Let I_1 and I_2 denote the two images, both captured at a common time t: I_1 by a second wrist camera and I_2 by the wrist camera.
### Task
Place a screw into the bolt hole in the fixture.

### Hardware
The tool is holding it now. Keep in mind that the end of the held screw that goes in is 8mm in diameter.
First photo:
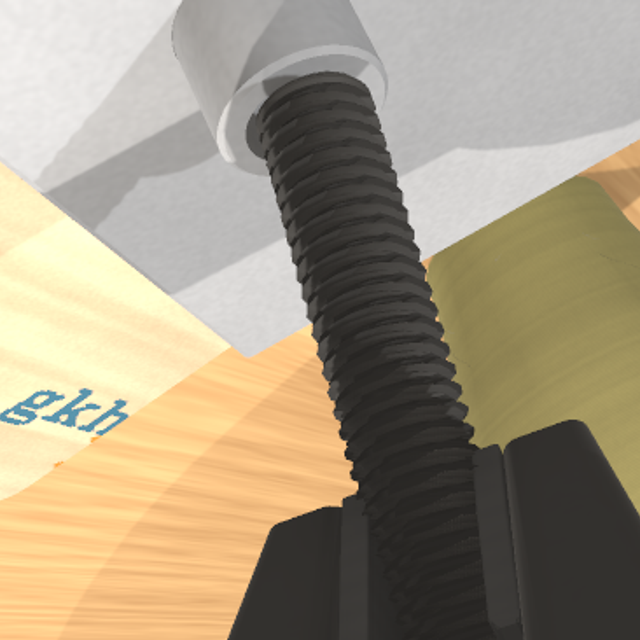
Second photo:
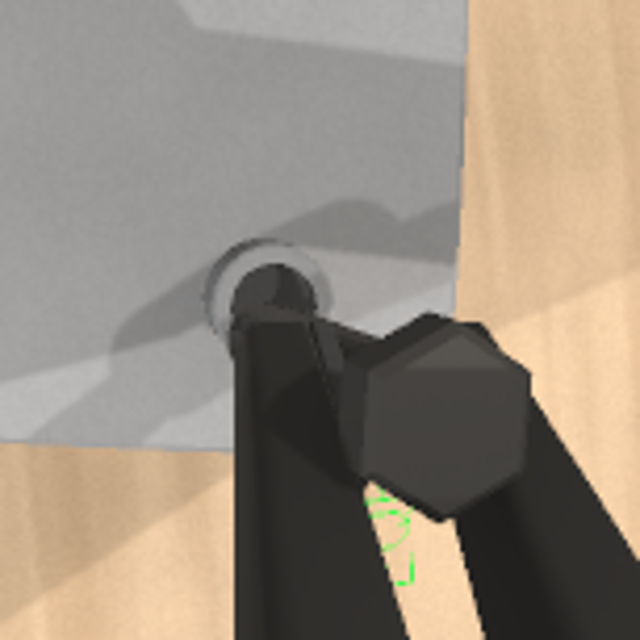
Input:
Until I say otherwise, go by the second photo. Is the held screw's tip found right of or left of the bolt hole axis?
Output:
Left
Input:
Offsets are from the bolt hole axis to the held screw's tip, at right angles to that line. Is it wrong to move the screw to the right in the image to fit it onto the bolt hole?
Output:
No
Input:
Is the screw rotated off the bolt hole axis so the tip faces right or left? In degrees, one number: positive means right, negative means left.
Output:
-9
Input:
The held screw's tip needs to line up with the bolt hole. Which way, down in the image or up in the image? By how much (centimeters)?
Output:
Up, 0.30 cm
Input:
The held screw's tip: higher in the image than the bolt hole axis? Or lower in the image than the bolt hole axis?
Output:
Lower
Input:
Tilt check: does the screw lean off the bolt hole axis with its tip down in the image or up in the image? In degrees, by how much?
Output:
Down, 1°
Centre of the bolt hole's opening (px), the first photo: (306, 118)
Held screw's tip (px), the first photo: (313, 108)
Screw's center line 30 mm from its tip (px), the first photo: (438, 542)
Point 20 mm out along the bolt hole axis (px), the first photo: (425, 364)
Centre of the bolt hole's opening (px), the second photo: (274, 307)
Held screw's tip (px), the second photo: (264, 340)
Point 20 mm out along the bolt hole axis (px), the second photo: (305, 334)
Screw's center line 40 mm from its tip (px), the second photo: (417, 409)
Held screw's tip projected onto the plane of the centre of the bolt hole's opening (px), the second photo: (262, 337)
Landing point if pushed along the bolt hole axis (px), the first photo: (302, 87)
